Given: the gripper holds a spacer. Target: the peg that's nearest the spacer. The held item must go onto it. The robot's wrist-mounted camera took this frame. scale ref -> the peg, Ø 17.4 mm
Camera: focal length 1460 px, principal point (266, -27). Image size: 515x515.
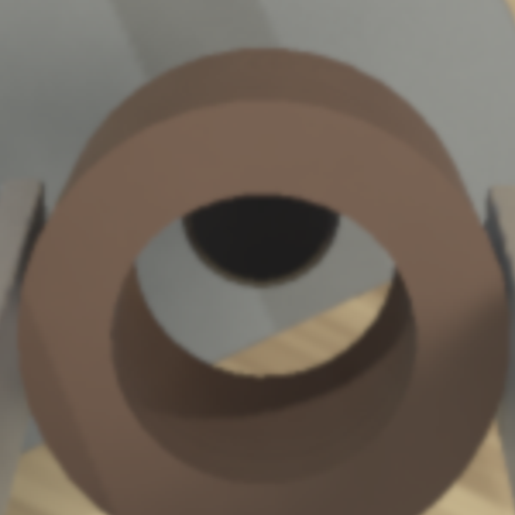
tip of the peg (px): (260, 212)
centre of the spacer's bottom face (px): (265, 252)
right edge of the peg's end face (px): (331, 212)
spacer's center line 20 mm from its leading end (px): (263, 339)
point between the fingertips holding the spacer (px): (264, 257)
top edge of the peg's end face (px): (260, 142)
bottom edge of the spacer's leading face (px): (265, 448)
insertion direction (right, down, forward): [0.00, -0.09, 1.00]
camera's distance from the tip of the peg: 15.9 cm
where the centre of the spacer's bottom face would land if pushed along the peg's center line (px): (265, 192)
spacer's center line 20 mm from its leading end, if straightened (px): (264, 323)

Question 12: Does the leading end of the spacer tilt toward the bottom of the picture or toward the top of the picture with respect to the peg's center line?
up

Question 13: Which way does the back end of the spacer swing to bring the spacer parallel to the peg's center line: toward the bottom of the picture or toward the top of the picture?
up

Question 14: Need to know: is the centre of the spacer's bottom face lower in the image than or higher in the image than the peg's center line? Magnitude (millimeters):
higher, 2.2 mm
